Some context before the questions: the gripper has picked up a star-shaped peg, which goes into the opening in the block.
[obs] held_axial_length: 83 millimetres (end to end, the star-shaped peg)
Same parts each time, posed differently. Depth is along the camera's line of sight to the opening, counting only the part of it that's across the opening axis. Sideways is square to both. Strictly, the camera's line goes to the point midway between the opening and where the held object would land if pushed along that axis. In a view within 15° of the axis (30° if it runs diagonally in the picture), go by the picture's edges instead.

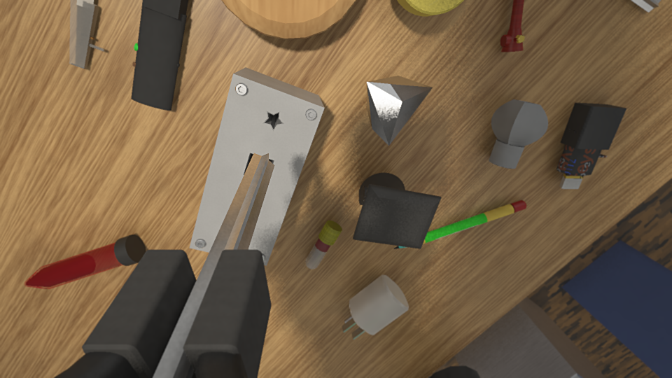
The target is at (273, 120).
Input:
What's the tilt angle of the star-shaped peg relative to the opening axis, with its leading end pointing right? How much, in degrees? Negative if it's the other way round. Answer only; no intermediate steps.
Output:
+7
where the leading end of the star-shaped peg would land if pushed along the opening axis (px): (272, 124)
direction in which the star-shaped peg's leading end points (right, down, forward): [0.00, -0.56, 0.83]

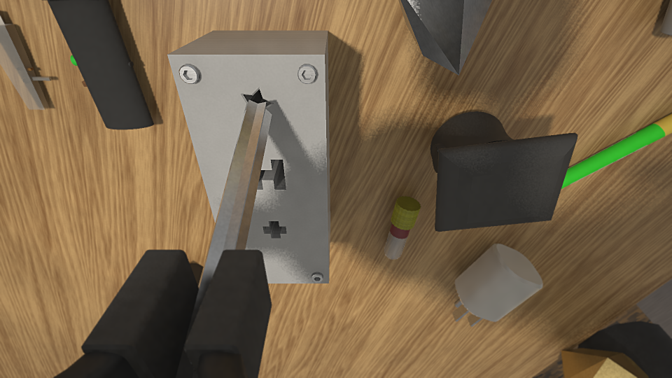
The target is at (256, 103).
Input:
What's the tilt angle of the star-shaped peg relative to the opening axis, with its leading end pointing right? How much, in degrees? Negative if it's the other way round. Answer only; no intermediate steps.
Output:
-11
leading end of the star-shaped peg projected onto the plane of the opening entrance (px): (261, 103)
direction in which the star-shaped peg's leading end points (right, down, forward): [0.03, -0.84, 0.55]

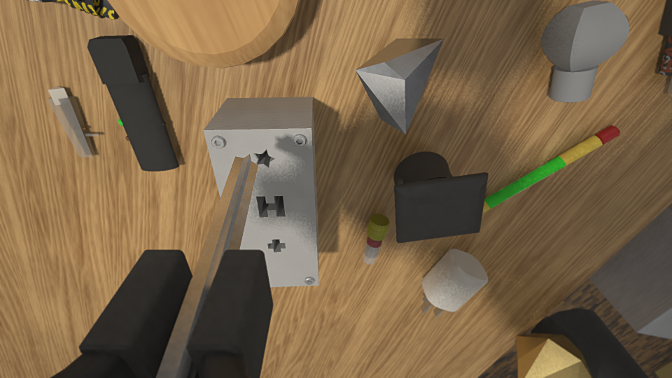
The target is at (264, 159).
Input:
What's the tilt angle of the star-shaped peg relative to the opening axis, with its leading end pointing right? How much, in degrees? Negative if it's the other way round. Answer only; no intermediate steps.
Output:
-2
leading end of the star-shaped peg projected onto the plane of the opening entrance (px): (258, 129)
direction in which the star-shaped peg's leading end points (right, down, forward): [-0.09, -0.55, 0.83]

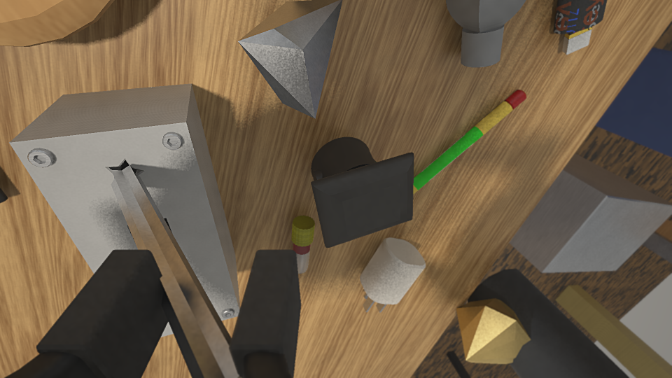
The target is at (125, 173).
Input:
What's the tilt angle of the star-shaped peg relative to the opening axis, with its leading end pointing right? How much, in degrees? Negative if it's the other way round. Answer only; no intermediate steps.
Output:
-18
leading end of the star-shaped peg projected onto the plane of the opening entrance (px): (125, 173)
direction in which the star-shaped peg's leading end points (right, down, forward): [-0.63, -0.46, 0.63]

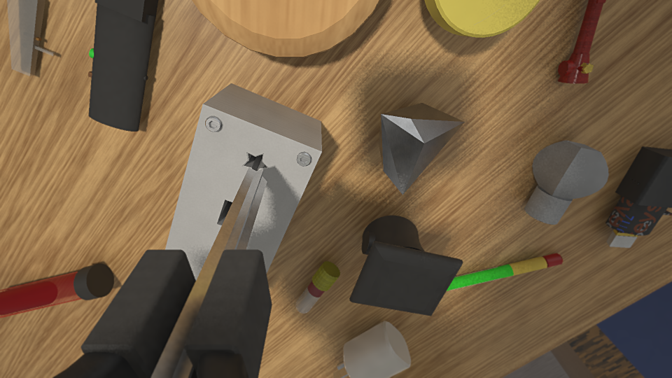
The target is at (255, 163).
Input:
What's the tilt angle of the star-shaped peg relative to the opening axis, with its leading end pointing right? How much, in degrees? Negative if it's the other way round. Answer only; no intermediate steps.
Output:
0
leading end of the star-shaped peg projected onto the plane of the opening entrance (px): (260, 164)
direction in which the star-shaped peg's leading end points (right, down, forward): [-0.05, -0.47, 0.88]

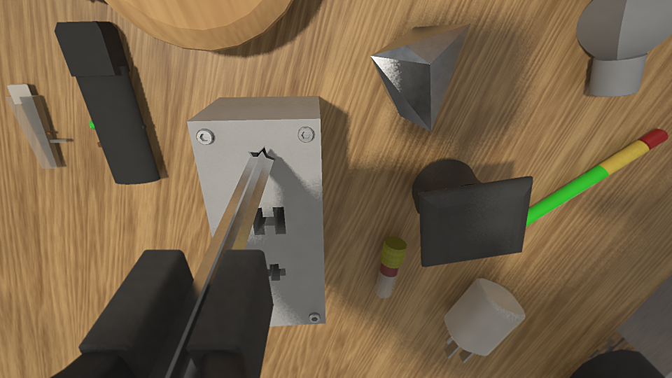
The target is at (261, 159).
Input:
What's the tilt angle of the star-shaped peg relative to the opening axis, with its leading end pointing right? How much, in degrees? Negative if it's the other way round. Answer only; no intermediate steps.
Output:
0
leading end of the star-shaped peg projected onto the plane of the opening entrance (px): (264, 155)
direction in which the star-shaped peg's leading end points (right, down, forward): [0.00, -0.56, 0.83]

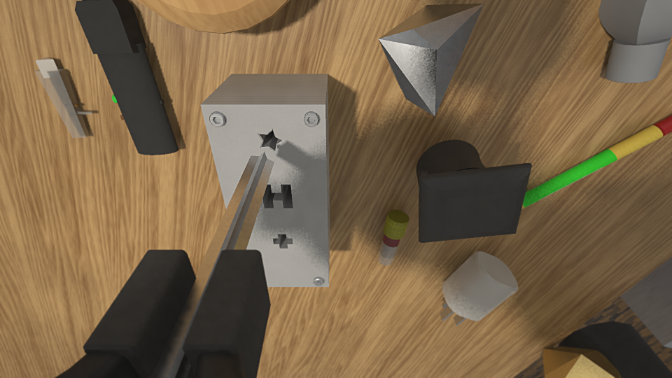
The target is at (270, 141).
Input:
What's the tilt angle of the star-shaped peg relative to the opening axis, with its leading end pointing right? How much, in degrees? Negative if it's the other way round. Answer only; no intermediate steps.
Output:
0
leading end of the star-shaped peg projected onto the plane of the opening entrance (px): (270, 141)
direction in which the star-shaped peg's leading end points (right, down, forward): [0.00, -0.56, 0.83]

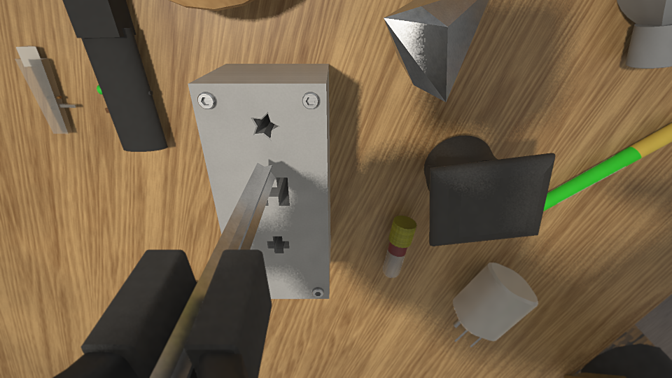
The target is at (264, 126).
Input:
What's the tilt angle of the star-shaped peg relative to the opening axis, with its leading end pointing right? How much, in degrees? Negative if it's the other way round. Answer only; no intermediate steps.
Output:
0
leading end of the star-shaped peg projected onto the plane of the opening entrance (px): (267, 163)
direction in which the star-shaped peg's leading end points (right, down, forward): [0.00, -0.50, 0.87]
